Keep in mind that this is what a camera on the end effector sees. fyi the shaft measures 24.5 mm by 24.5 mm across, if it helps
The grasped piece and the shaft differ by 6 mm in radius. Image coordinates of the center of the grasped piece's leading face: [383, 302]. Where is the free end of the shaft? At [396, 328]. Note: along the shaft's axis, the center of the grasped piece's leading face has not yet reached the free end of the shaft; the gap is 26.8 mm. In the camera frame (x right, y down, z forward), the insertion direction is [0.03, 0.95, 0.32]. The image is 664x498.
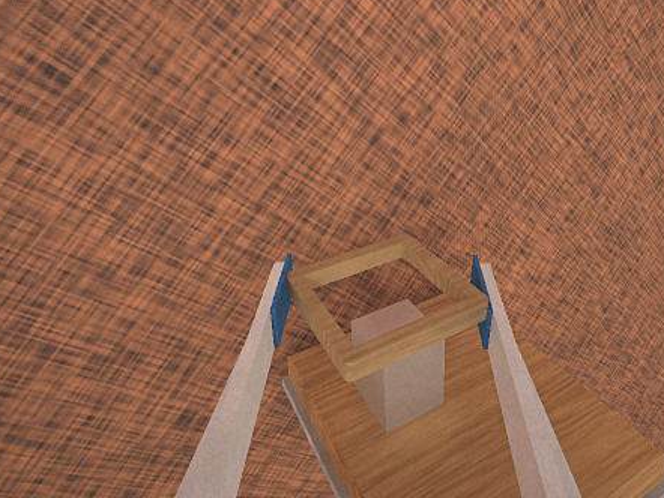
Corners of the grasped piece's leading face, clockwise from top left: [285, 289], [407, 247], [491, 318], [347, 385]
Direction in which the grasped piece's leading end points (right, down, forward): [0.03, 0.95, 0.32]
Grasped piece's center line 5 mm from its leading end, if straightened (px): [382, 288]
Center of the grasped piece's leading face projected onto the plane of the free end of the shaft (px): [385, 373]
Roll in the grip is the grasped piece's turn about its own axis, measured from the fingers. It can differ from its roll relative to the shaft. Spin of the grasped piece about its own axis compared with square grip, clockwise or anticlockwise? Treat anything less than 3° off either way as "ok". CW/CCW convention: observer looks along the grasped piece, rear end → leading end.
Anticlockwise
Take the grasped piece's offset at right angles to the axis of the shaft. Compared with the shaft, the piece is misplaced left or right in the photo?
Left
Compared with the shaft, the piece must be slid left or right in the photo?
Right
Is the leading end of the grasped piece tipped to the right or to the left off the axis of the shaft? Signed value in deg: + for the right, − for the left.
0
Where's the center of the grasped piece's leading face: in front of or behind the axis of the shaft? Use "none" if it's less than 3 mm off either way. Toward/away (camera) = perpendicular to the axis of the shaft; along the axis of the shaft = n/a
In front
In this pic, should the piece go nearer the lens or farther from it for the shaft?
Farther
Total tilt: 0°
